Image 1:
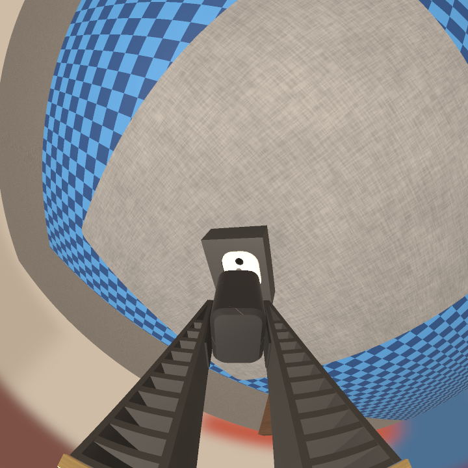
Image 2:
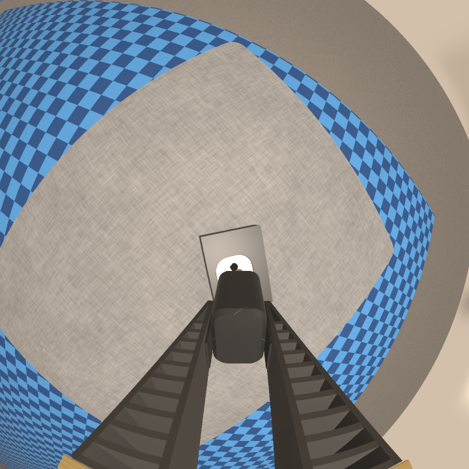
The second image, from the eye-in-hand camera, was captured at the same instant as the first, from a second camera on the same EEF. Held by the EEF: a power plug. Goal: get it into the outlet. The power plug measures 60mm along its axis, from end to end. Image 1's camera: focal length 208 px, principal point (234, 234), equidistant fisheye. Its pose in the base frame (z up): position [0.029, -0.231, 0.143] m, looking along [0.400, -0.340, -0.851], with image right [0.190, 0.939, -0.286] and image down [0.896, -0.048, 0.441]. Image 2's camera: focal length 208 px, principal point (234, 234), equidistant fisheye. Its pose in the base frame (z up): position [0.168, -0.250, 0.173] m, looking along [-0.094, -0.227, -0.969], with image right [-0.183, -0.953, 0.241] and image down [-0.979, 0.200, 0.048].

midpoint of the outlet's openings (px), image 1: (241, 271)
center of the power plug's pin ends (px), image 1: (238, 282)
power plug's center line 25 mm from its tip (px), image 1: (238, 301)
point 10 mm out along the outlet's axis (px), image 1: (238, 279)
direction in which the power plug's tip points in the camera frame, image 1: [0.02, -0.26, 0.97]
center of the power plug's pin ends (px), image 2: (239, 283)
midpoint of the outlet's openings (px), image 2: (236, 278)
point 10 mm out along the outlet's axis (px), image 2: (239, 281)
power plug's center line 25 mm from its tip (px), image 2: (238, 302)
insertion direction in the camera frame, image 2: [-0.24, -0.05, 0.97]
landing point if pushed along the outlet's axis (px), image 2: (234, 278)
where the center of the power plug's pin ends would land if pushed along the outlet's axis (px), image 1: (243, 272)
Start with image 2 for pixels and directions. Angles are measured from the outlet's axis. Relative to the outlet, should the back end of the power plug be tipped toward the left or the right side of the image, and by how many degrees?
Toward the right side, 15 degrees
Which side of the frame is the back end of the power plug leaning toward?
Left
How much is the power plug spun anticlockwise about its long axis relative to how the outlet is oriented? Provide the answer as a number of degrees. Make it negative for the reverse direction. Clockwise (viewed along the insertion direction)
-9
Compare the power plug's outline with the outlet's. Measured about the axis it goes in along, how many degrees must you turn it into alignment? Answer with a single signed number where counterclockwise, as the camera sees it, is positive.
+9 degrees
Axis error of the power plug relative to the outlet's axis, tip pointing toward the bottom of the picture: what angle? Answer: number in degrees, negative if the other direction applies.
-12
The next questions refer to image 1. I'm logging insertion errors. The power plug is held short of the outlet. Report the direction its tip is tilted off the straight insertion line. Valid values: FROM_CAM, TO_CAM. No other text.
FROM_CAM
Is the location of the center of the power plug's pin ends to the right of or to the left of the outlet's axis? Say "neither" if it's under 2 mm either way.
neither
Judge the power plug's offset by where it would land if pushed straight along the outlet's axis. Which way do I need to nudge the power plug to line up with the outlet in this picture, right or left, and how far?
Left, 1.2 mm
